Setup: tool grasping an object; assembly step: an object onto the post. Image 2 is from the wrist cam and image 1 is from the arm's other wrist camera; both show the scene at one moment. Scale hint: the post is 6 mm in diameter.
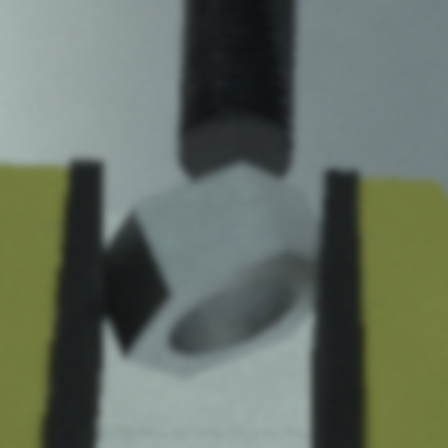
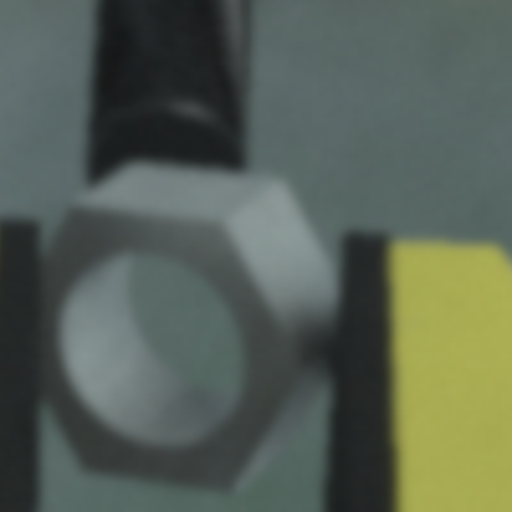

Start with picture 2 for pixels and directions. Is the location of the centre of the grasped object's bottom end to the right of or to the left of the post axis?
Right

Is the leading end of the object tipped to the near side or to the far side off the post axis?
Far side

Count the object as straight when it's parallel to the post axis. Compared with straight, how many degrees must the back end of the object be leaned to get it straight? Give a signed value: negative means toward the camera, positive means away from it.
+13°

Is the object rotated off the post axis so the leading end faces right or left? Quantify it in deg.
Right, 24 deg

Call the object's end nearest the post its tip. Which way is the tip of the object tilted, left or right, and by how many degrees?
Right, 24 degrees

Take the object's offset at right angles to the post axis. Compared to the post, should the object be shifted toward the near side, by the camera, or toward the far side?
Toward the near side, 1.5 mm.

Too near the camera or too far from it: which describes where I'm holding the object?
Too far from it.
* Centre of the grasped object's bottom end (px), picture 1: [193, 227]
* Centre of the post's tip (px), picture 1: [235, 158]
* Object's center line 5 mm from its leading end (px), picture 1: [233, 314]
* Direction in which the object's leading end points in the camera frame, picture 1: [-0.39, -0.82, 0.41]
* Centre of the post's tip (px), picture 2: [165, 174]
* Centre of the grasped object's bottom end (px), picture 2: [215, 301]
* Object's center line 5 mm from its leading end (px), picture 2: [153, 349]
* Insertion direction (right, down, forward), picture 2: [-0.01, -0.57, 0.82]
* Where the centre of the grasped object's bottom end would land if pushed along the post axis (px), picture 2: [218, 211]
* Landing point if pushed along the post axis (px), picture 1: [197, 137]
